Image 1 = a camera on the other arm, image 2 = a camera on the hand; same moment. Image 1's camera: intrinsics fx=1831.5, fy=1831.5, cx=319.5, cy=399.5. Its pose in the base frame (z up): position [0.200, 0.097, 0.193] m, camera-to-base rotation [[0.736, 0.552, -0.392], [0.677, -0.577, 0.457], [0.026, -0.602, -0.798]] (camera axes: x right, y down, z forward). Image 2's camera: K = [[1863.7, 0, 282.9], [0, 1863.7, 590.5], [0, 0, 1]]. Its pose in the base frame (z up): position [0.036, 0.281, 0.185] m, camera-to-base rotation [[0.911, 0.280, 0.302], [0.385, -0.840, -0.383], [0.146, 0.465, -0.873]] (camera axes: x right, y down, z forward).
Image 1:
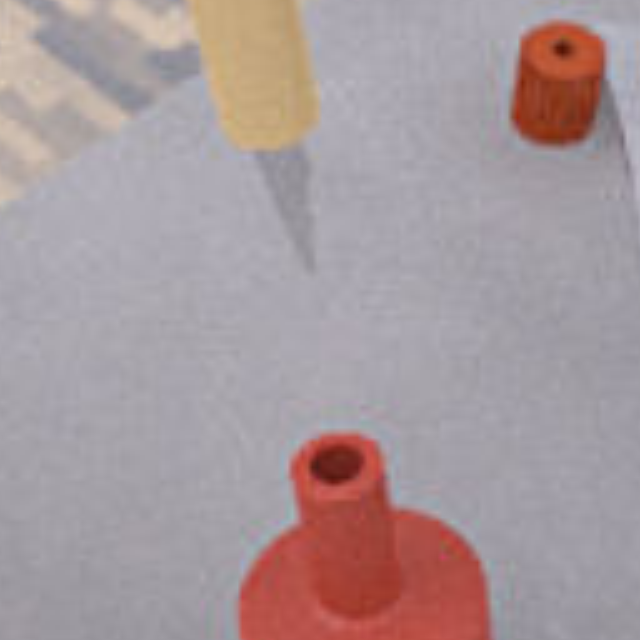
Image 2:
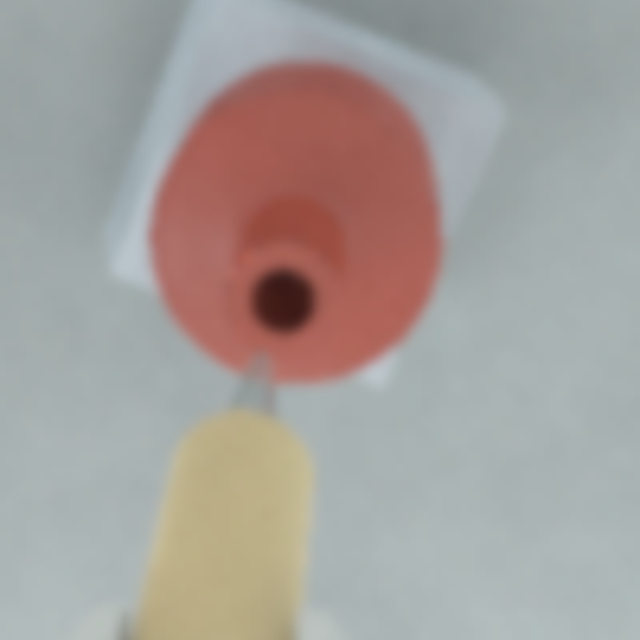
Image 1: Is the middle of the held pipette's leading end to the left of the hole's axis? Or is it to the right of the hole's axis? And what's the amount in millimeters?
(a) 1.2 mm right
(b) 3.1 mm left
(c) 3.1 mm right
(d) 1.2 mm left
a
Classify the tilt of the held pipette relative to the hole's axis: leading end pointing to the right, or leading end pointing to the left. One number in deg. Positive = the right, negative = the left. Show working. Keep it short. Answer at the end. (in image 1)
Leading end at (309, 270)
30 mm back along its center line: (269, 110)
If it were straight, that would be at (278, 95)
The difference has a component of 10.8 px to the left
At about 7.72 px/mm, that's 10.8 / 7.72 = 1.4 mm
Its rear end leans asin(1.4 / 30) = 3° that way, so its leading end points to the right
So: 3
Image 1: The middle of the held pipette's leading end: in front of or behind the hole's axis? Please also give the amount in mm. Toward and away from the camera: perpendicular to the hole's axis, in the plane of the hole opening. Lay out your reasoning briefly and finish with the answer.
Image 1: leading end at (309, 270), hole at (336, 463)
Image 2: leading end at (261, 357), hole at (283, 301)
Let g be the gap along the axis, d the offset away from image 1's camera, and s the offset to the right in image 1
s ≈ 1.2 mm
In image 1 it looks 27.6 mm out along the axis: 0.69 g + 0.72 d = 27.6
In image 2 it looks 6.4 mm out along the axis: 0.25 g - 0.75 d - 0.61 s = 6.4
Solving: g = 37.0 mm, d = 2.8 mm
So: behind, 2.8 mm
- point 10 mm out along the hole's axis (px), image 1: (328, 418)
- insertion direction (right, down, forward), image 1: [0.13, 0.71, 0.70]
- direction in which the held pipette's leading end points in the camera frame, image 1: [0.17, 0.63, 0.76]
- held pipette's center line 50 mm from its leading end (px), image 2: (225, 581)
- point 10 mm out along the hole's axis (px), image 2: (278, 322)
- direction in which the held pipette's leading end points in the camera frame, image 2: [0.05, -0.49, 0.87]
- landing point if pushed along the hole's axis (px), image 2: (280, 276)
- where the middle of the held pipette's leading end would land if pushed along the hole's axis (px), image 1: (341, 448)
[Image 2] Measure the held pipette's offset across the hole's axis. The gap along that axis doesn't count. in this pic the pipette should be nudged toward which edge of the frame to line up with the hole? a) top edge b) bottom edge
b
